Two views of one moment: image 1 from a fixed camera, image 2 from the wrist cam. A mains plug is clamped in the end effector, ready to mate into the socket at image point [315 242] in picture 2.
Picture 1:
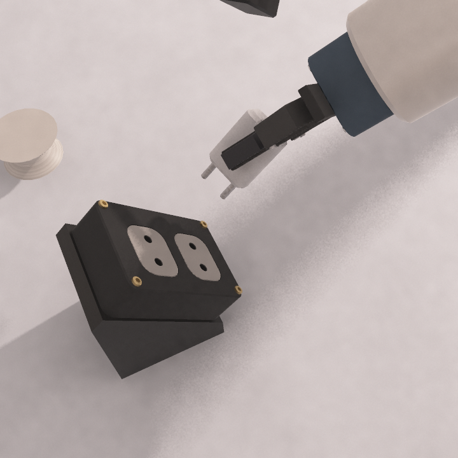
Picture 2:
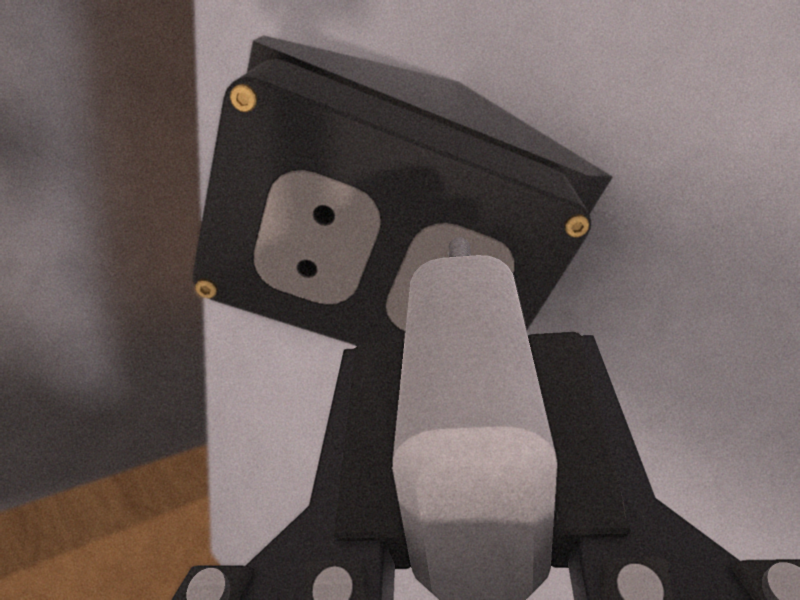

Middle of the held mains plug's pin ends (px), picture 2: (461, 285)
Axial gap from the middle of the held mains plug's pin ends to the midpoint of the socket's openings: 42.9 mm
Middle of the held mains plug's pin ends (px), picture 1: (212, 187)
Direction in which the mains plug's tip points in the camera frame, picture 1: [-0.62, 0.64, 0.45]
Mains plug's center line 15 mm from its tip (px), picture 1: (226, 172)
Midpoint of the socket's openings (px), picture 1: (153, 250)

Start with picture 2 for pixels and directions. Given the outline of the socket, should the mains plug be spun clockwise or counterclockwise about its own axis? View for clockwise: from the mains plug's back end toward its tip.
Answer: Clockwise

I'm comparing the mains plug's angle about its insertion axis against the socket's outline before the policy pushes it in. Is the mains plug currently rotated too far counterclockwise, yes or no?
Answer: Yes.
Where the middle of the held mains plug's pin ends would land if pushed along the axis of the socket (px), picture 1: (174, 227)
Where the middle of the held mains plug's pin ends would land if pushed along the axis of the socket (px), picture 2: (452, 206)
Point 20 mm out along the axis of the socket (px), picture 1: (171, 230)
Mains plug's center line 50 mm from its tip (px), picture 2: (474, 475)

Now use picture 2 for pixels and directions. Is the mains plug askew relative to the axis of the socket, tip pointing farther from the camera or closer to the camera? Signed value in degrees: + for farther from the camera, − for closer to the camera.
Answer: +0.5
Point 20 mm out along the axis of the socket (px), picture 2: (302, 277)

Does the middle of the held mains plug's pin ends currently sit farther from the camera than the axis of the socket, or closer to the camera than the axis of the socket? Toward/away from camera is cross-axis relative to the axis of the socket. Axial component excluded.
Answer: Closer

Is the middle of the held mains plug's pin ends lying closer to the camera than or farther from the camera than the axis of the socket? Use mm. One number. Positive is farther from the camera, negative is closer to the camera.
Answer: -18.6

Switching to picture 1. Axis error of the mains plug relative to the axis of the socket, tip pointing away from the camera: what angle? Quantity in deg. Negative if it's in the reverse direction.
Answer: +1.2
